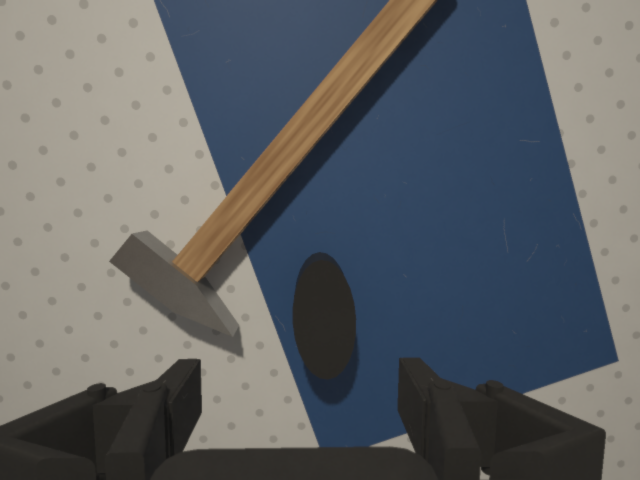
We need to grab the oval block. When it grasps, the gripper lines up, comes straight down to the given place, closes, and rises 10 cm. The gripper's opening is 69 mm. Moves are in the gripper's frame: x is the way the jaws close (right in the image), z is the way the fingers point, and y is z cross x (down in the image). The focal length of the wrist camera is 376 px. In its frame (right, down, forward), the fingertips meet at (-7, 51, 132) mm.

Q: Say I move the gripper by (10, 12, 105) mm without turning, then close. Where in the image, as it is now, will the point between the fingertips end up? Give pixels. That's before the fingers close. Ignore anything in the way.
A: (319, 320)

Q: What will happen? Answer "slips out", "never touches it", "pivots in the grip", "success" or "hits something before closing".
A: success

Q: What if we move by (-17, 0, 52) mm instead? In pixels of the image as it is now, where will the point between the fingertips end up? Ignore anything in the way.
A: (268, 332)

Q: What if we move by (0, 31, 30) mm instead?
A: (301, 419)

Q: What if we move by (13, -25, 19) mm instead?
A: (334, 301)

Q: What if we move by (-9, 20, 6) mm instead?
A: (276, 427)

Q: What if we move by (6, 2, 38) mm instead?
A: (316, 348)

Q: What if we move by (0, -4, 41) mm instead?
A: (301, 331)
